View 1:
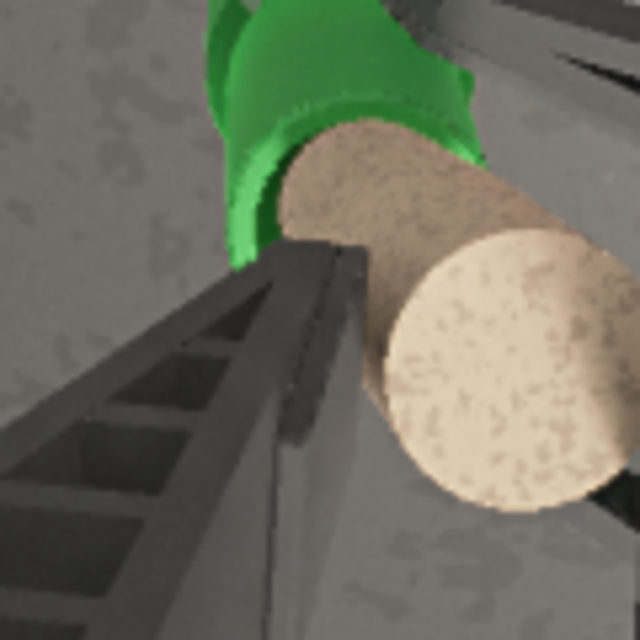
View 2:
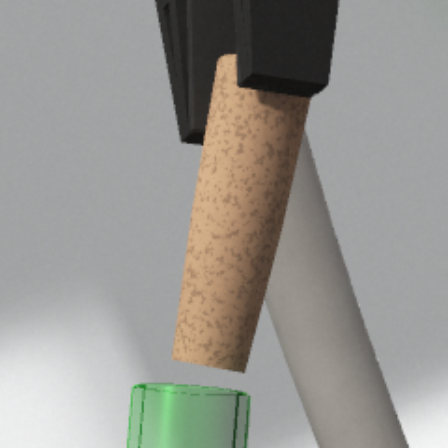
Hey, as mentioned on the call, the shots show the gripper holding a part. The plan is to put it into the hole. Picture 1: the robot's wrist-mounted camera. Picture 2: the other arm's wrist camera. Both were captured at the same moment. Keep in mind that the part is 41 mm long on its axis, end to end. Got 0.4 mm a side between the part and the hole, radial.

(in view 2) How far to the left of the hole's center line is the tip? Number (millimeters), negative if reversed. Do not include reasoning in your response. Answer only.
-2.0

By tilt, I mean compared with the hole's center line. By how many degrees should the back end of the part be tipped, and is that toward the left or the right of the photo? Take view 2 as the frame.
6°, toward the left.

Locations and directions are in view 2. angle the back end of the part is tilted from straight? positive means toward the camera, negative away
+6°

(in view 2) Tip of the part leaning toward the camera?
No

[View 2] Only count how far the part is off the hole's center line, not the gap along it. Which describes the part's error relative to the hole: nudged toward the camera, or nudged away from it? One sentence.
It's nudged away from the camera.

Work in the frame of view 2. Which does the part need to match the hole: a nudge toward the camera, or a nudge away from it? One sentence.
It needs a nudge toward the camera.
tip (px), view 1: (366, 207)
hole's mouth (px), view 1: (363, 229)
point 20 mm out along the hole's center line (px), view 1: (376, 320)
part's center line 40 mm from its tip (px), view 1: (523, 366)
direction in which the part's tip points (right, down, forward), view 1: [-0.16, -0.14, 0.98]
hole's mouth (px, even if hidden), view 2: (191, 390)
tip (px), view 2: (208, 366)
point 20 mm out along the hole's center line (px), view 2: (203, 246)
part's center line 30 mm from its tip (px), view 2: (250, 149)
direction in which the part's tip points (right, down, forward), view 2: [-0.19, 0.98, 0.12]
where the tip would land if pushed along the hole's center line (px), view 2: (205, 391)
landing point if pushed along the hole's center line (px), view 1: (364, 192)

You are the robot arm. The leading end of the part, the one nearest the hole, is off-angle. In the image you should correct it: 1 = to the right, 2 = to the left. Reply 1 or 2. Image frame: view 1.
1

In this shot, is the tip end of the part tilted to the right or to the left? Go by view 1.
It's tilted to the left.
